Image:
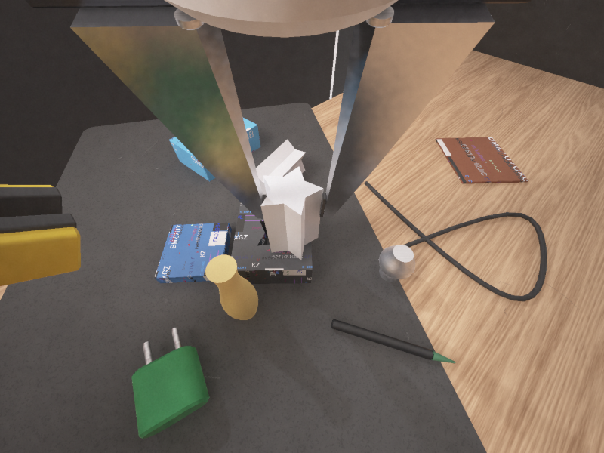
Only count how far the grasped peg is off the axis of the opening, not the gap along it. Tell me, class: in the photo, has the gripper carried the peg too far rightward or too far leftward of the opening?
It has carried it too far rightward.
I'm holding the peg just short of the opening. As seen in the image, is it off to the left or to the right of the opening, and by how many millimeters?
To the right, 11 mm
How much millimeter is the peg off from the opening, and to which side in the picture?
11 mm to the right
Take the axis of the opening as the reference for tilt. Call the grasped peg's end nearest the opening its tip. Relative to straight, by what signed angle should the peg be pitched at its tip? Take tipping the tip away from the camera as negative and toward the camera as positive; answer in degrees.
+3°
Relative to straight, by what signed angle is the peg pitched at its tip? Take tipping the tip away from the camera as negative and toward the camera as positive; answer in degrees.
-3°
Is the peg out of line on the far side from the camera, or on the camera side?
On the camera side, 9 mm.
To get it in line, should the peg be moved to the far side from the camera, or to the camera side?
To the far side from the camera, 9 mm.
